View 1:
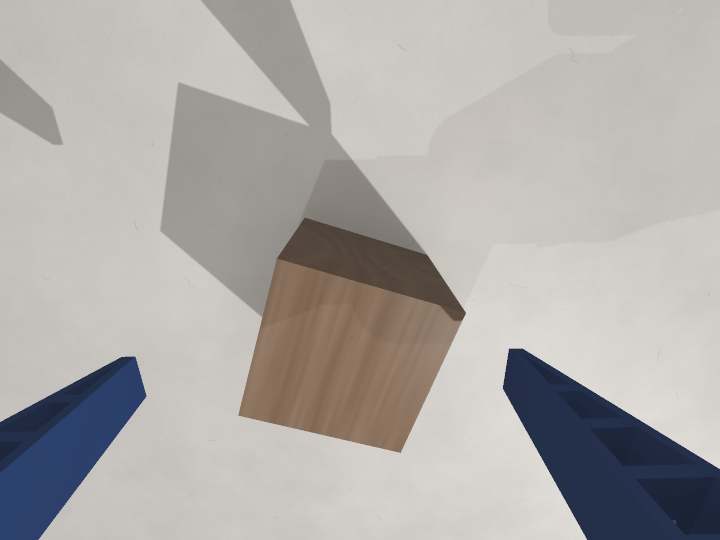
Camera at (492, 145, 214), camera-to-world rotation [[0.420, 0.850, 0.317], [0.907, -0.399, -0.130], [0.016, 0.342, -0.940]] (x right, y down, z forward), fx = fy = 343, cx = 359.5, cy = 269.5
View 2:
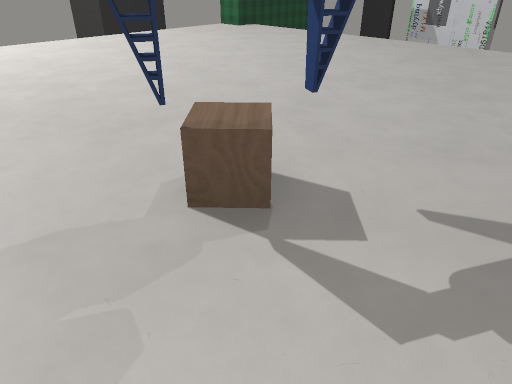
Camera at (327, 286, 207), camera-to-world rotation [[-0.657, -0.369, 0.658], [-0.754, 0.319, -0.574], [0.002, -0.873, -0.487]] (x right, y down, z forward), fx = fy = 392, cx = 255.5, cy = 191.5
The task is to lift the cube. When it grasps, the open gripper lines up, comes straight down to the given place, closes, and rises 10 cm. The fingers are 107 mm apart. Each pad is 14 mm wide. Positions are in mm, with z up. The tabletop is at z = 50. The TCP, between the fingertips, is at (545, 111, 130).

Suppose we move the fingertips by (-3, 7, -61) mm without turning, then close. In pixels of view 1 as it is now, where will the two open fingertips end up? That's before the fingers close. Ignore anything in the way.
(228, 280) and (464, 276)

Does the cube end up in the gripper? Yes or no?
Yes

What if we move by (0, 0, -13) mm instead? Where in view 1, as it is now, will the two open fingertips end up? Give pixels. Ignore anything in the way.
(163, 352) and (489, 345)

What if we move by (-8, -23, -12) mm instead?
(88, 362) and (416, 355)

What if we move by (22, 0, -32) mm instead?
(221, 367) and (488, 361)

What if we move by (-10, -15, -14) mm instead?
(110, 343) and (436, 337)

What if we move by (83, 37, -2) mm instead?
(373, 509) and (668, 502)

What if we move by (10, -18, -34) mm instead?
(167, 358) and (434, 352)

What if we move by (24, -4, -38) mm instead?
(221, 364) and (475, 359)

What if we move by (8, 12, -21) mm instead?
(217, 343) and (520, 336)
